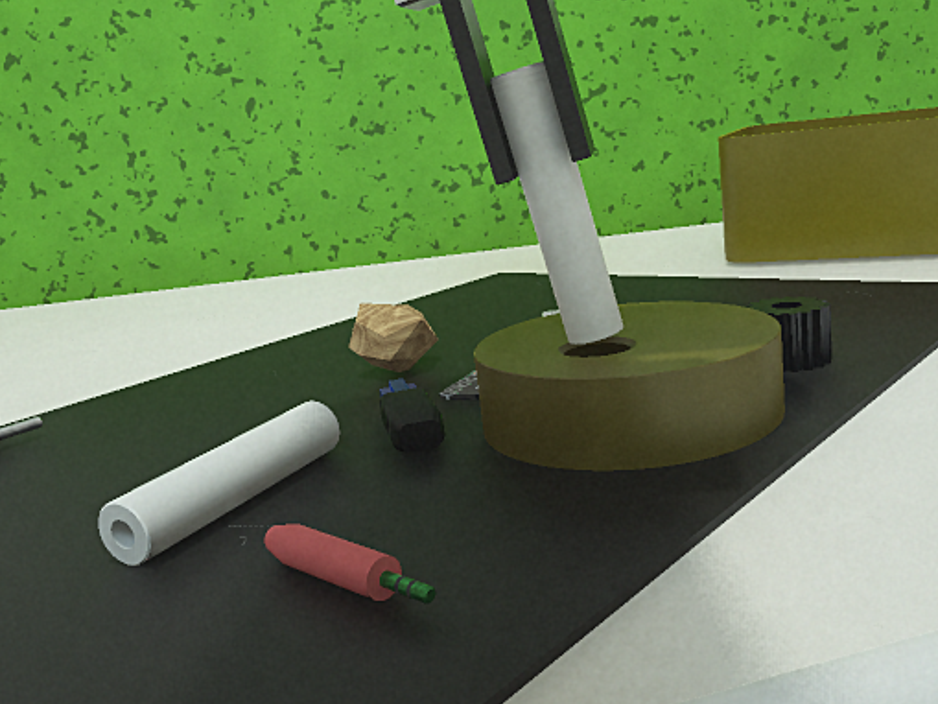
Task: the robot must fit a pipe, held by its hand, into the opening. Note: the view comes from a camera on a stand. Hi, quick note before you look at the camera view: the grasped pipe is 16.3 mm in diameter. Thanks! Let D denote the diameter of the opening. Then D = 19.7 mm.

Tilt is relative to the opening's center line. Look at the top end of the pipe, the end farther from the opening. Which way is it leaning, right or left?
Left
